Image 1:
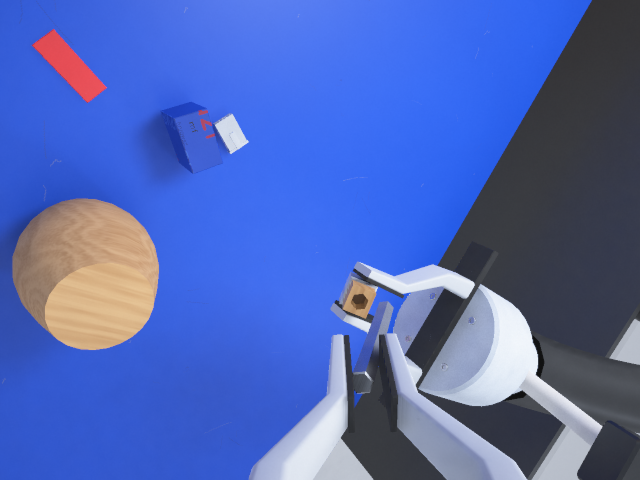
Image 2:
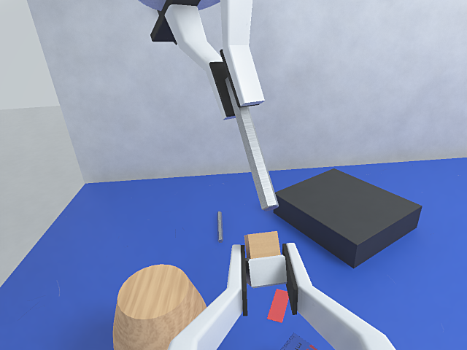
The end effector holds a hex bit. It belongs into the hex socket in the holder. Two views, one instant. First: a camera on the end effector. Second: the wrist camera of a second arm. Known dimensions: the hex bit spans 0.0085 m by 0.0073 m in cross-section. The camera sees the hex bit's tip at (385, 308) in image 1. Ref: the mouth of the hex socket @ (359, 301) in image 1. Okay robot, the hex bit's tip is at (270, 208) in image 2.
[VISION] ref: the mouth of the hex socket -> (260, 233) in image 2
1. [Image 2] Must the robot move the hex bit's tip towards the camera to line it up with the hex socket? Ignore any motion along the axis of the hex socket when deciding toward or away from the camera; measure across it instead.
No
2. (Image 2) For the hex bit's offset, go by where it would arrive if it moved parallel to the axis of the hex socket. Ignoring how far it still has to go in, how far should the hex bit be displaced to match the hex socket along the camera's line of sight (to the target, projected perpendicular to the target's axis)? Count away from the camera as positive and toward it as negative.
+10.2 mm
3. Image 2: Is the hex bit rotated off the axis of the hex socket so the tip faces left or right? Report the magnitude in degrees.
8 degrees right
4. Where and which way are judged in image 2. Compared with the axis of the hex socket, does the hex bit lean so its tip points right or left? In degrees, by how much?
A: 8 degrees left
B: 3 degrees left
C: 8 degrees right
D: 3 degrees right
C
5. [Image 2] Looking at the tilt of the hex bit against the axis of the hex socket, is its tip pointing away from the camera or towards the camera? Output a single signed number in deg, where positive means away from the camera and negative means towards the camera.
-9
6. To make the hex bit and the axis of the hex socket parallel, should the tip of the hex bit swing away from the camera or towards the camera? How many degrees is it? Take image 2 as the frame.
9 degrees away
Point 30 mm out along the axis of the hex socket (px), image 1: (362, 320)
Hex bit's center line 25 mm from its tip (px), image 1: (379, 326)
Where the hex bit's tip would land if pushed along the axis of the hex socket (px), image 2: (273, 231)
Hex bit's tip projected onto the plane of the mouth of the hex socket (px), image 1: (383, 302)
